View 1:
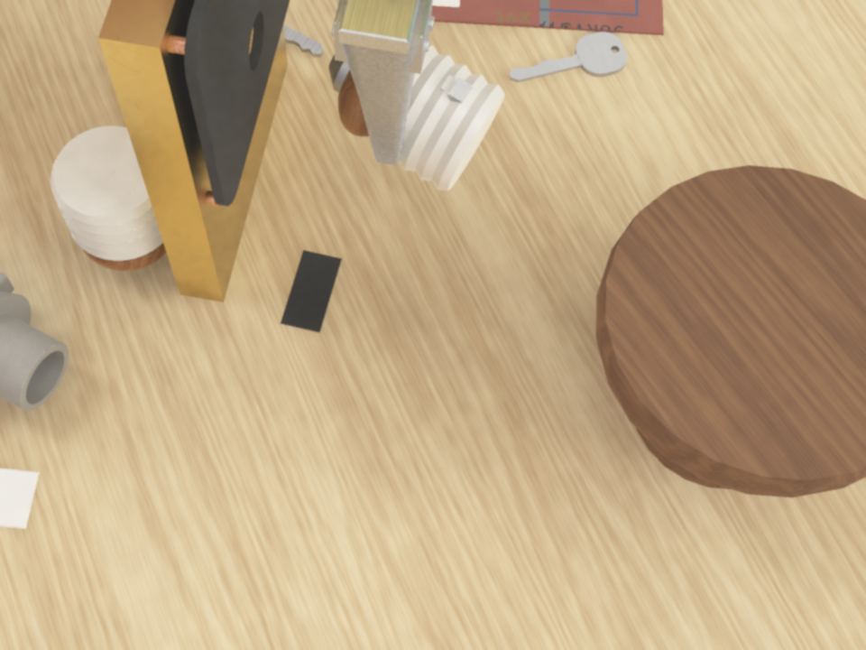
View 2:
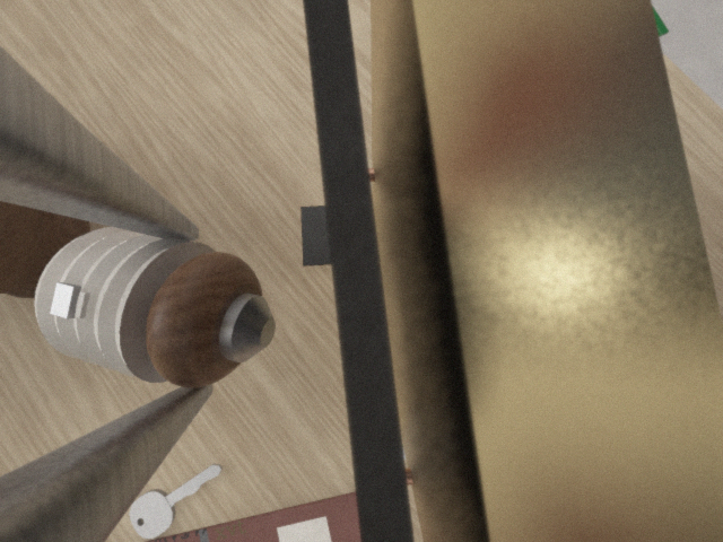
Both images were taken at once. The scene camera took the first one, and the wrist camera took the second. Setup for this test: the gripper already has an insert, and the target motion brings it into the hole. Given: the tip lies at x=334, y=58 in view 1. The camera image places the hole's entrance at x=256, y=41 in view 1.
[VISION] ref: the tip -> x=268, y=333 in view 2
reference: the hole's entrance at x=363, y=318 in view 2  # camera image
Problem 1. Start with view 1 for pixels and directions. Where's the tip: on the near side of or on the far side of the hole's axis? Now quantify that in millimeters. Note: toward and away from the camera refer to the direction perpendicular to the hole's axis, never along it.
4 mm to the far side
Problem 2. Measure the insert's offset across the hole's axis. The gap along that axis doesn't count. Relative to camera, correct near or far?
Near
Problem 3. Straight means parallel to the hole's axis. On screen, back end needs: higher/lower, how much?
Higher, 21°
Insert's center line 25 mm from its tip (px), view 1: x=393, y=93
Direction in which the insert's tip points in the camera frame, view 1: [-0.86, -0.51, 0.02]
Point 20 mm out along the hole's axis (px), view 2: x=292, y=326
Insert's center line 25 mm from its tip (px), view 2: x=195, y=314
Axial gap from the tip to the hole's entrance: 28 mm
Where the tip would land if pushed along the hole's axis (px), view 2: x=364, y=322
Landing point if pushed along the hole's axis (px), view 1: x=258, y=45
